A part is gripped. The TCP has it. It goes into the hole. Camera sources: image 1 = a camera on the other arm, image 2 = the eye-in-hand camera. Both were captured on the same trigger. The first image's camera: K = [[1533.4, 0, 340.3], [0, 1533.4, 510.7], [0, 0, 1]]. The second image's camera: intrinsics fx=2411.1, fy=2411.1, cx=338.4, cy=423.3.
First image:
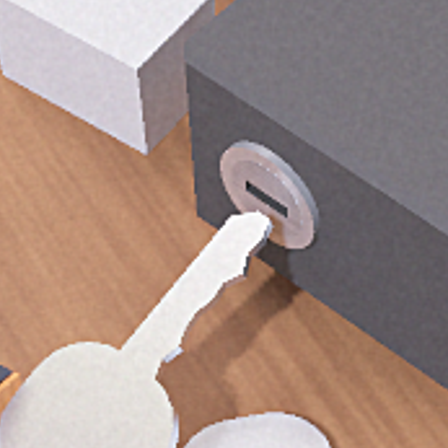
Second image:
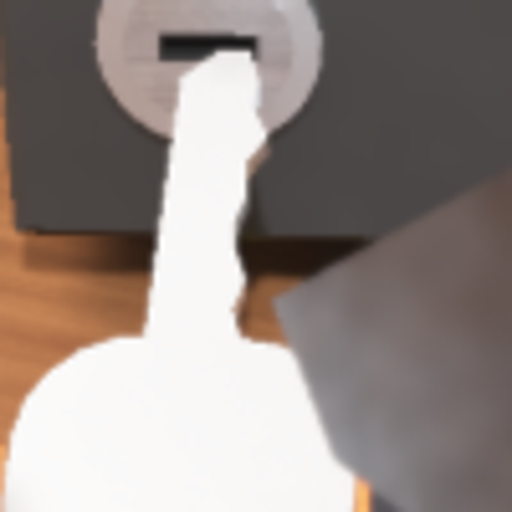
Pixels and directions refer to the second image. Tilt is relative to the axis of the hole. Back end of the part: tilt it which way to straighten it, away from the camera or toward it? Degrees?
Toward the camera, 19.0°
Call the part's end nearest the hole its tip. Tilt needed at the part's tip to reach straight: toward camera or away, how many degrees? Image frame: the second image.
Away, 19.0°
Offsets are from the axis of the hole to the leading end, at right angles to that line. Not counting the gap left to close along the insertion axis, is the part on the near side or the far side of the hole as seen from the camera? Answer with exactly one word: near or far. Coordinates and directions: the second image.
near
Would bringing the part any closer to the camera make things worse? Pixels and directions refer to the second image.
Yes
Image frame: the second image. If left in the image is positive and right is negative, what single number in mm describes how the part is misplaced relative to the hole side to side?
-2 mm
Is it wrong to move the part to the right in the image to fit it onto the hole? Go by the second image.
Yes
